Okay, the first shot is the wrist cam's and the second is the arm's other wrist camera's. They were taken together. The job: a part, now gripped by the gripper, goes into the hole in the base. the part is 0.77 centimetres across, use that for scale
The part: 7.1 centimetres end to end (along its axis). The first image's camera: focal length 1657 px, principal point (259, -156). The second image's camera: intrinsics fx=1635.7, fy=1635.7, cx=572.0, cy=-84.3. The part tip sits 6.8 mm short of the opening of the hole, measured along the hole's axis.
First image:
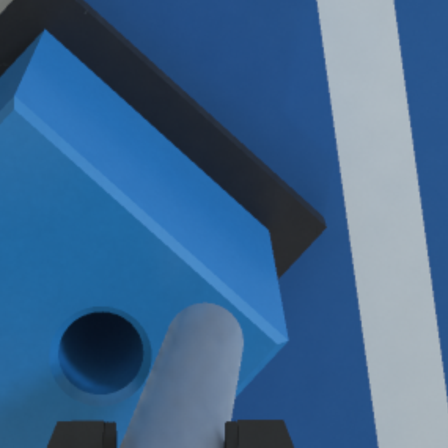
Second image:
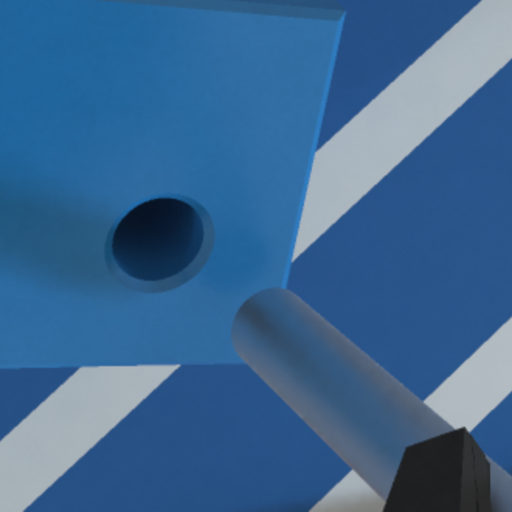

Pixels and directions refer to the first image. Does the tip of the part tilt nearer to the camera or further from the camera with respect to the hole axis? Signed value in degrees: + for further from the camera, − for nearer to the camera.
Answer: 9
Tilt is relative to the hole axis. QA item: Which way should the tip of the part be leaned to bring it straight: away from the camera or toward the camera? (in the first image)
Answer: The tip should be leaned 9° toward the camera.
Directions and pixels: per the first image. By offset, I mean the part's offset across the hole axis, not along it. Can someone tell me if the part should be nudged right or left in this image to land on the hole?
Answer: It should be nudged left.
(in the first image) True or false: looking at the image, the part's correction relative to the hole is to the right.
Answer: False
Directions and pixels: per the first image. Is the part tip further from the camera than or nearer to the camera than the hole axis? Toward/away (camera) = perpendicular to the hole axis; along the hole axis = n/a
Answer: Nearer
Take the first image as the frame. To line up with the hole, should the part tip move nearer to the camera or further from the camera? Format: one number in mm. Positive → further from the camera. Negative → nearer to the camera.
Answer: 4.3
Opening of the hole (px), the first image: (100, 356)
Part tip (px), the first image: (204, 342)
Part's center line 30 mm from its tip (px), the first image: (183, 415)
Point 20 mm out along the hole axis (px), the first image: (90, 438)
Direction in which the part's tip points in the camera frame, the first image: [0.02, 0.10, 0.99]
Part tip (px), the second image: (269, 326)
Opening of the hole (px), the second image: (160, 243)
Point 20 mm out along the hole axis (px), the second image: (211, 348)
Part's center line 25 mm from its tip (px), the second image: (380, 428)
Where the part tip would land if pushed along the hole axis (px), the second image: (250, 292)
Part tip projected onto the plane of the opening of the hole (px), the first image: (203, 318)
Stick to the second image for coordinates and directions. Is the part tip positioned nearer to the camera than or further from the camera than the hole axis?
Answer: Further
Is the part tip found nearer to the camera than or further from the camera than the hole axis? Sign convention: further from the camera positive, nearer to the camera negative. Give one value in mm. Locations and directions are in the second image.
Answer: 10.0
